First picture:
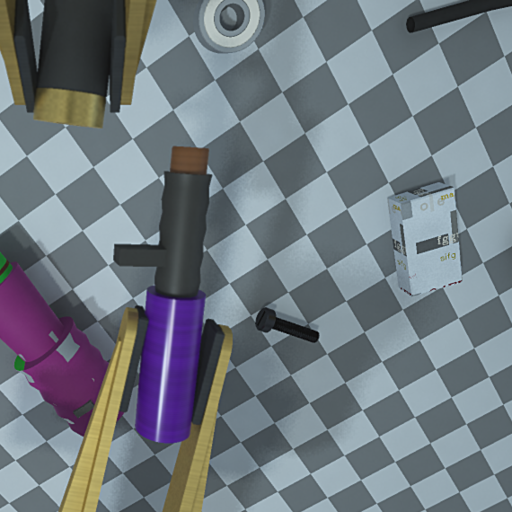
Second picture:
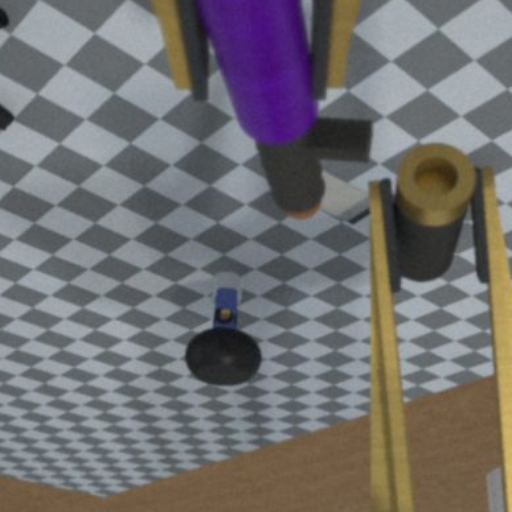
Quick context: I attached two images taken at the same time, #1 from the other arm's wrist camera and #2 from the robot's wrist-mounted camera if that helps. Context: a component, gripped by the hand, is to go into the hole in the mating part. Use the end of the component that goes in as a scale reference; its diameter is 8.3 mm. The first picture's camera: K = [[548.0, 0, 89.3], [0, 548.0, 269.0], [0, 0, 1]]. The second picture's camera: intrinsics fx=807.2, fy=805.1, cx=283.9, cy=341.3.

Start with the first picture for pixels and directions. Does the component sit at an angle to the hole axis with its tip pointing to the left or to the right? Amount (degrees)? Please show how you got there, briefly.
Tip at (190, 147)
50 mm back along its center line: (169, 355)
If it were straight, that would be at (157, 354)
The difference has a component of 12.8 px to the right
At about 4.09 px/mm, that's 12.8 / 4.09 = 3.1 mm
Its tail end leans asin(3.1 / 50) = 4° that way, so its tip points to the left
So: Left, 4°
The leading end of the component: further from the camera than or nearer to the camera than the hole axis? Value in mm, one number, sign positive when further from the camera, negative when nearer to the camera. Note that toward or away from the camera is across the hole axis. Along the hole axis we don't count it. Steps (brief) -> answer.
The first picture: tip at (190, 147), hole at (67, 124)
The second picture: tip at (301, 202), hole at (436, 176)
Let g be the gap along the axis, d the offset away from the first picture's camera, and s the offset to the right in the first picture
s ≈ 28.4 mm
In the first picture it looks 1.6 mm out along the axis: 1.0 g + 0.02 d = 1.6
In the second picture it looks -9.5 mm out along the axis: 0.5 g + 0.82 d - 0.27 s = -9.5
Solving: g = 1.7 mm, d = -3.2 mm
So: -3.2
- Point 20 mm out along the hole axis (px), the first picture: (58, 209)
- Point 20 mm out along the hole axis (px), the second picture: (446, 121)
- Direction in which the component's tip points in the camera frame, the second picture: [0.14, 0.31, 0.94]
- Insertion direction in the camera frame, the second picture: [0.08, 0.31, 0.95]
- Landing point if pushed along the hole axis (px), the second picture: (302, 206)
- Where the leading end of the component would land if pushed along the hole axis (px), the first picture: (191, 139)
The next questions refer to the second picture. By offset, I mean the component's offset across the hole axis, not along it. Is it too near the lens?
Yes
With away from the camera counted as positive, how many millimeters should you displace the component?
7.7 mm
